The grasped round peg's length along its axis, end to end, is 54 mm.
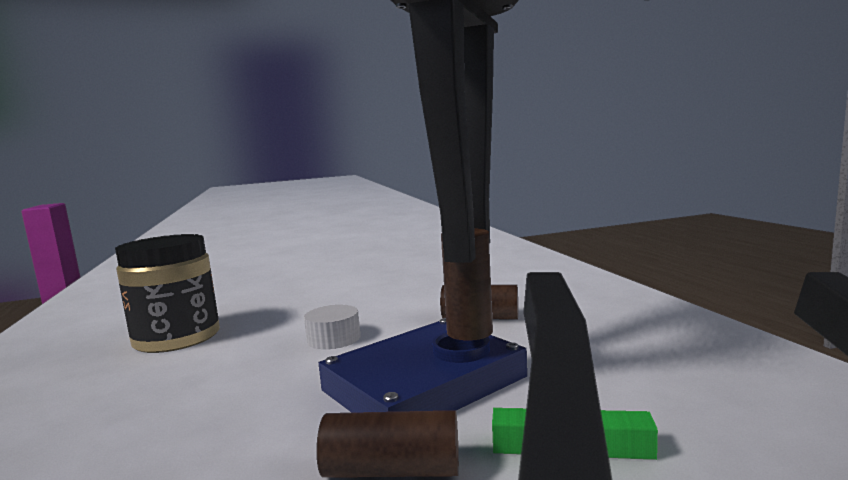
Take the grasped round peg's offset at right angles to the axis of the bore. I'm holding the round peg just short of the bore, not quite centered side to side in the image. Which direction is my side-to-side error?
Rightward.
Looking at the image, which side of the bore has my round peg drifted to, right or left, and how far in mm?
Right, 5 mm
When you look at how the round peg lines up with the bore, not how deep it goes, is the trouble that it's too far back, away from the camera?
No
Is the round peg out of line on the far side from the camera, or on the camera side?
On the camera side, 2 mm.
